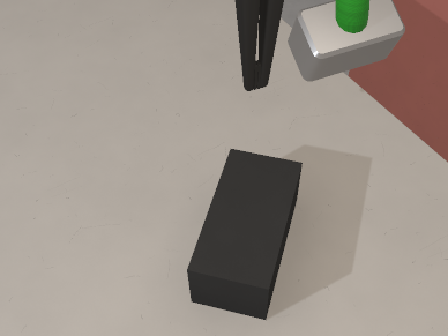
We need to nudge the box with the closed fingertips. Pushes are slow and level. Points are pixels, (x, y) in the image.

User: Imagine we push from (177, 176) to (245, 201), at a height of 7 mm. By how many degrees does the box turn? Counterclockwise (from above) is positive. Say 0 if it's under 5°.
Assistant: -20
